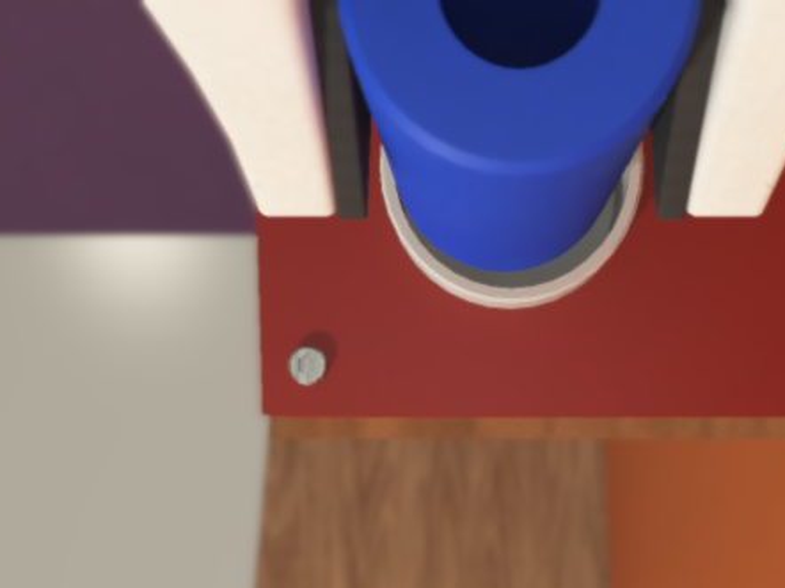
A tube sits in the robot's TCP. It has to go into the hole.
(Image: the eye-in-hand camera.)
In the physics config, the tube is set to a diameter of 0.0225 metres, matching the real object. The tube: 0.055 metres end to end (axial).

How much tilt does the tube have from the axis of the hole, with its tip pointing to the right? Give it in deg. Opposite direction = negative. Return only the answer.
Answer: -0.1
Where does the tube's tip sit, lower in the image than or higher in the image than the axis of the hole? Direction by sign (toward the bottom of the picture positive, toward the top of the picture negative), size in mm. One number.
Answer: 0.0
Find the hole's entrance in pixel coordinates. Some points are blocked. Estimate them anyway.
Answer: (512, 165)
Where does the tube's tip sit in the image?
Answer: (504, 155)
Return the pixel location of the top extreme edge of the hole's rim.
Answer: (512, 38)
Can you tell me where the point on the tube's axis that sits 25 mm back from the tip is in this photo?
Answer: (509, 96)
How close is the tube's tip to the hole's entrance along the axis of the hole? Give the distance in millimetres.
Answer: Hard to tell from nearly end-on: probably 0 to 15 mm. A look from the side would help.
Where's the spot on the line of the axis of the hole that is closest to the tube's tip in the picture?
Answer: (513, 155)
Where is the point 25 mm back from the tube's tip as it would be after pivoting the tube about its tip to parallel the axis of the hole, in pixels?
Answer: (509, 96)
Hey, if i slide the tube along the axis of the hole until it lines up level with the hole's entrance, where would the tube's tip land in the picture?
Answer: (503, 166)
